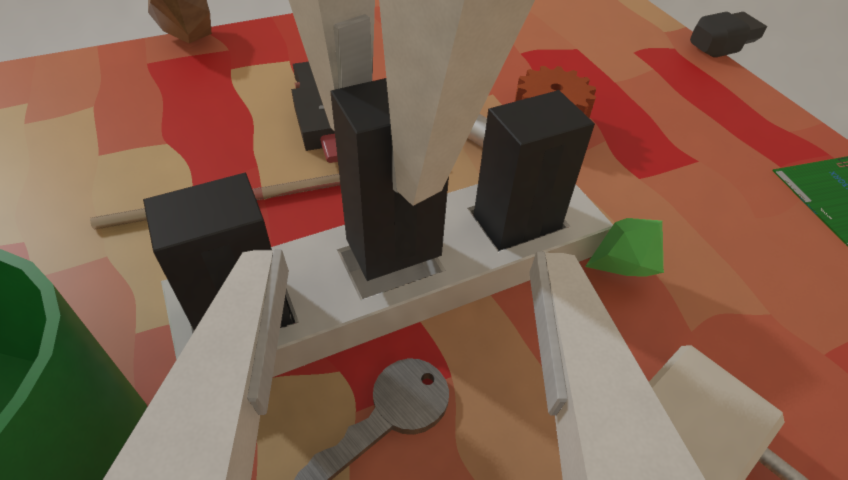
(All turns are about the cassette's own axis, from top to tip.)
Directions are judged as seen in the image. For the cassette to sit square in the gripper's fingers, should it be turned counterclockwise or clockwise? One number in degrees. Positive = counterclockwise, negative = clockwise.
13.0
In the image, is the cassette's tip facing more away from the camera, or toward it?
Away
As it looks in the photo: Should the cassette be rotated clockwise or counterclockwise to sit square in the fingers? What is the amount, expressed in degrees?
Counterclockwise, 13.0 degrees
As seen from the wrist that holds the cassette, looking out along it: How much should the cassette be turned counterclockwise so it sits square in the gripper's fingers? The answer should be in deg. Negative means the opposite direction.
13.0
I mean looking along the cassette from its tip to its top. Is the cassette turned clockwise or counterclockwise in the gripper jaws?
Counterclockwise
